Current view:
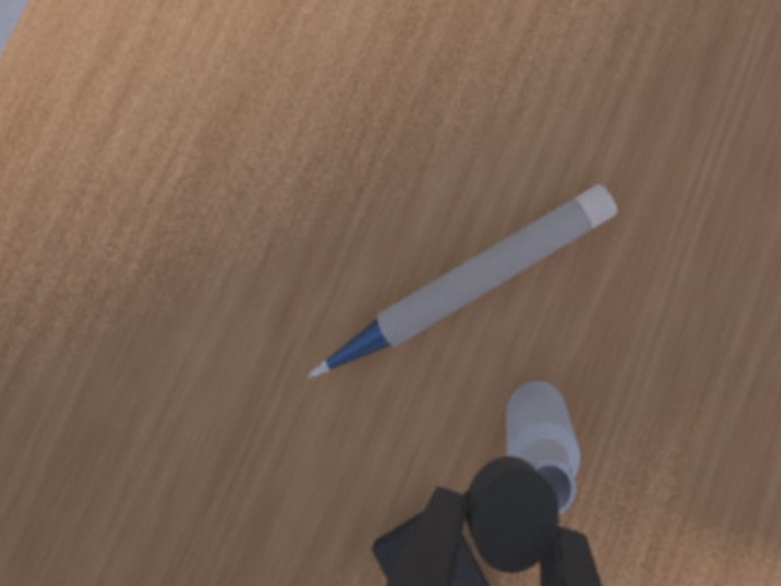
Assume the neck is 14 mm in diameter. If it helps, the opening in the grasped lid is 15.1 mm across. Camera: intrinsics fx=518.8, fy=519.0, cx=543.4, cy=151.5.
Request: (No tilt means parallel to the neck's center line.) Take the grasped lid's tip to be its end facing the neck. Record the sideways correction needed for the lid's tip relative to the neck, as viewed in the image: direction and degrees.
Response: Right, 13°
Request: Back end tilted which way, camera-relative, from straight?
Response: Toward the camera.
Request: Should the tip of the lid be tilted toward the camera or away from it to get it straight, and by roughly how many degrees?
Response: Toward the camera, 10°
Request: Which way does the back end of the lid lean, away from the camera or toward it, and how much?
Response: Toward the camera, 10 degrees.
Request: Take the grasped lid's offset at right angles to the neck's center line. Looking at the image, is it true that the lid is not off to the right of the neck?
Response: Yes
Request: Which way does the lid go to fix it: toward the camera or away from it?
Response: Away from the camera, 4.0 mm.
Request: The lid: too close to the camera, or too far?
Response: Too close
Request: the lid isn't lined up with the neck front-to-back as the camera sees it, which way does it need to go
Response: back, away from the camera
